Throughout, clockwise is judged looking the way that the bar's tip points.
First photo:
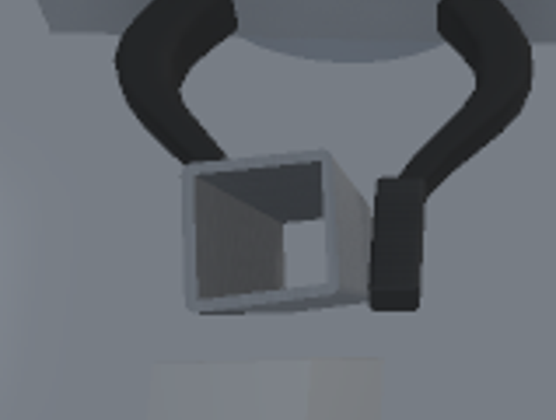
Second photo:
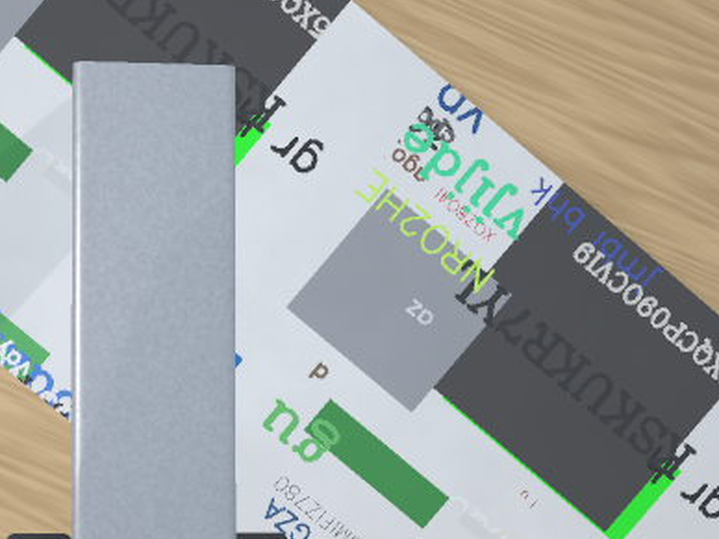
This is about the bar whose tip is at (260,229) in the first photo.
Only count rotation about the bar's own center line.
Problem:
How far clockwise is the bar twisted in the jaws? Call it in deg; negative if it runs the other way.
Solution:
+7

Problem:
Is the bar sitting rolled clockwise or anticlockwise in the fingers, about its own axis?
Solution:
Clockwise
